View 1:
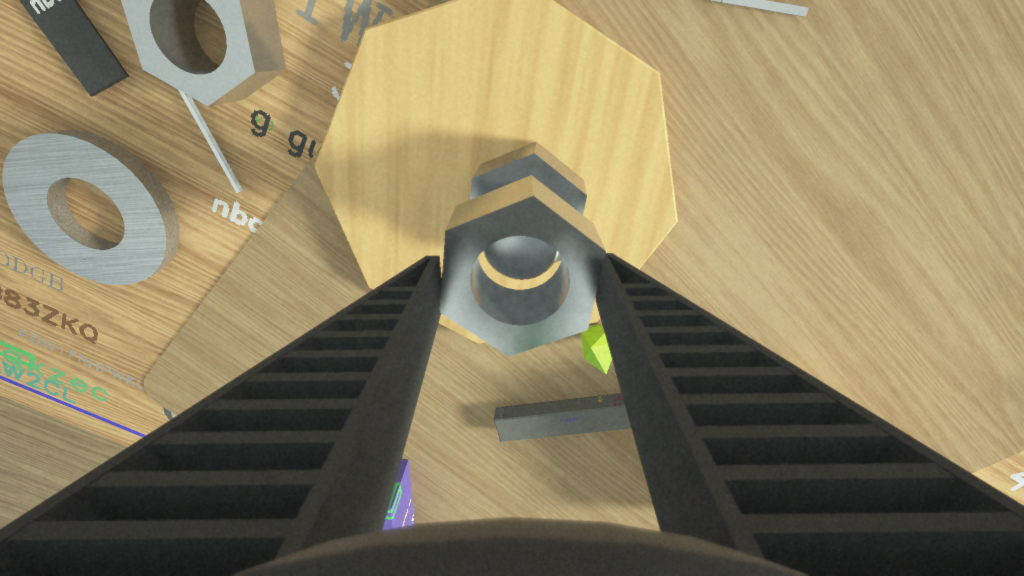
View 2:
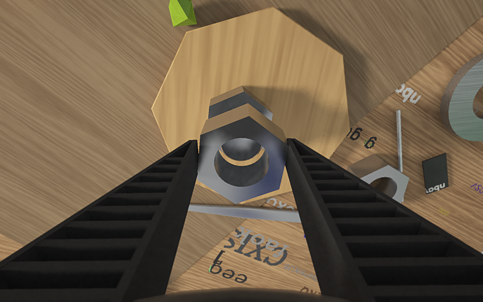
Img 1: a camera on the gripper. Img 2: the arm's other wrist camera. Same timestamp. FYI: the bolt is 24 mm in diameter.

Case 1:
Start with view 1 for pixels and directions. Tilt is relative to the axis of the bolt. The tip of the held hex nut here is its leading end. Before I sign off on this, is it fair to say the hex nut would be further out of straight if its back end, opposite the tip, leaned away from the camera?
No
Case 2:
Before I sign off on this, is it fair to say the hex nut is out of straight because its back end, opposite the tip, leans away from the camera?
No
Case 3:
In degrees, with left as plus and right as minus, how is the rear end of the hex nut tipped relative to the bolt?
-3.5°
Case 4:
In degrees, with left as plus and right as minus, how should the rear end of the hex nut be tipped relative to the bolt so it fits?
+3.5°
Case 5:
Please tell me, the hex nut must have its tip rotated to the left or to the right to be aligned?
To the right.
